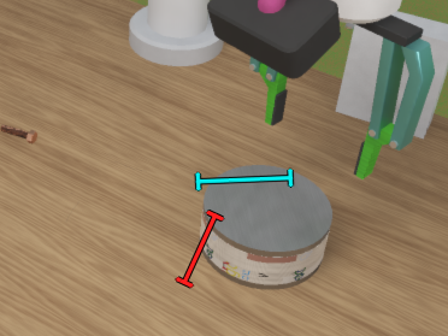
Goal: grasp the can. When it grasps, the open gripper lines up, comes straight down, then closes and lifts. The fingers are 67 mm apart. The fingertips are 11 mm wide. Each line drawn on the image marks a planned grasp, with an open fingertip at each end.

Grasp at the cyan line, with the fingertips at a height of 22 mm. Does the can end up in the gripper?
No
